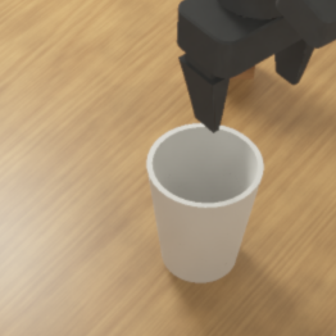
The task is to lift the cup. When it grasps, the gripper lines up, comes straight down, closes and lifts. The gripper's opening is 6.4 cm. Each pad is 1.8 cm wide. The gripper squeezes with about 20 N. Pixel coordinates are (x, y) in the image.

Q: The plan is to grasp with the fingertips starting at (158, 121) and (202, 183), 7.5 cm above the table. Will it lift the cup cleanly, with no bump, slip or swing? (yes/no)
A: yes
